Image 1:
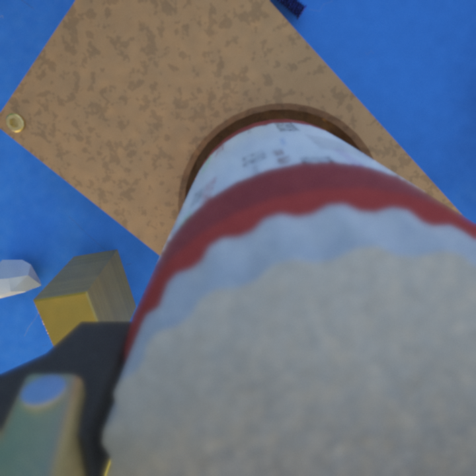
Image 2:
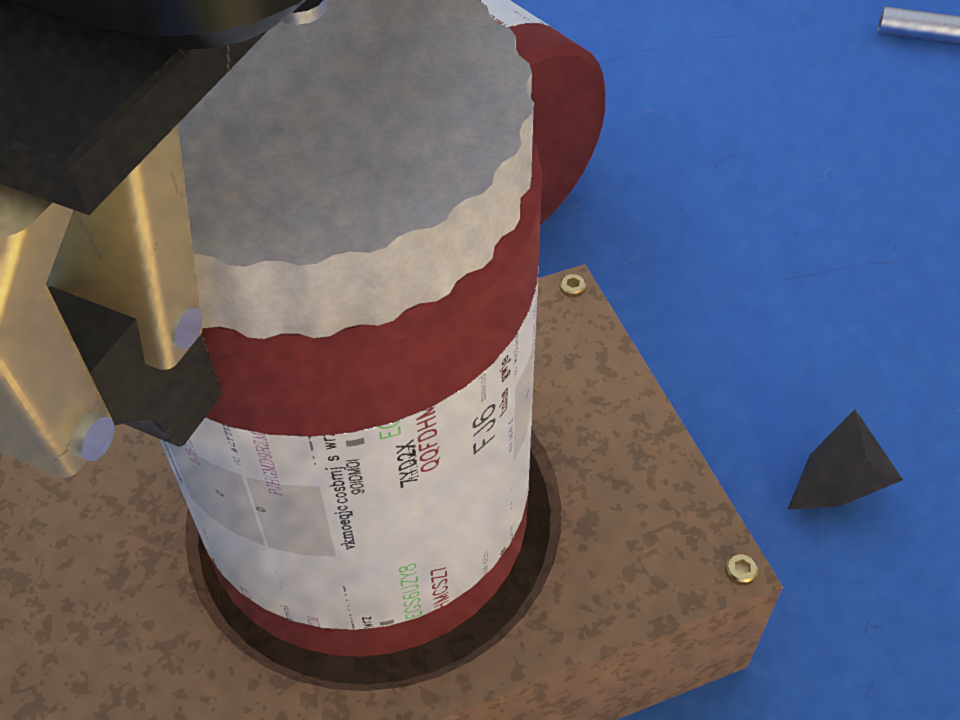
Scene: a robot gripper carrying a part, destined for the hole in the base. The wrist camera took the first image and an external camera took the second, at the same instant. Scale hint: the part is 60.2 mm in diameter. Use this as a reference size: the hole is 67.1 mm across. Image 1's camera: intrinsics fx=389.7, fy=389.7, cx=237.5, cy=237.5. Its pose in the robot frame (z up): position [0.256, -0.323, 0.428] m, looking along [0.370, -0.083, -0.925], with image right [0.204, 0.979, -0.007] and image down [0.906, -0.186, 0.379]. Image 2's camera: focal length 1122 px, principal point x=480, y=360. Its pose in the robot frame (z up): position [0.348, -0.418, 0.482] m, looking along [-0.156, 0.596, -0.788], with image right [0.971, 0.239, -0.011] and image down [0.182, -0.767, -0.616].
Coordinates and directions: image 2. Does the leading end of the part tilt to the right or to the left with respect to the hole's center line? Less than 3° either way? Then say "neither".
neither
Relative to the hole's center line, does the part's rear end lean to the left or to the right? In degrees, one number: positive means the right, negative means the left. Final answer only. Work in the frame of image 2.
0.1
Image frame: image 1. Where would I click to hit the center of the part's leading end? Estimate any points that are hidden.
x=277, y=208
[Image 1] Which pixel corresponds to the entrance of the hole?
x=279, y=210
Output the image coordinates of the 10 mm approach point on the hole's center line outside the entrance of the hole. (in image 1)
x=282, y=219
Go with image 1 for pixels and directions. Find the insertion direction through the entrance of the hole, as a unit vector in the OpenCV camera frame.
[0.01, -0.38, 0.93]
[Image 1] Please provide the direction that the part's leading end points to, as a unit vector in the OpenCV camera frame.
[0.01, -0.38, 0.92]
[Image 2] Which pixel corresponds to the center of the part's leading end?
x=368, y=509
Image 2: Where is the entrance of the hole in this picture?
x=374, y=509
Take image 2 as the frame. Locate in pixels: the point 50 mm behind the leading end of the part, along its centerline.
x=340, y=345
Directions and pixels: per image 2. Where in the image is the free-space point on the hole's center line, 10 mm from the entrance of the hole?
x=369, y=481
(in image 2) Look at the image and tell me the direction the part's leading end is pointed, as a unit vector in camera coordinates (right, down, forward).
[0.01, 0.61, 0.79]
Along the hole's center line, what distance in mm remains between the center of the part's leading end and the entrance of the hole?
0 mm
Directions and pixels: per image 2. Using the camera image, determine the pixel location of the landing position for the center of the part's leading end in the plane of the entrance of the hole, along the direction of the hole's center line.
x=368, y=510
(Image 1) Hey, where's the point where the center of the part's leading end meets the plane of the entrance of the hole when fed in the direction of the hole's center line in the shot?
x=277, y=207
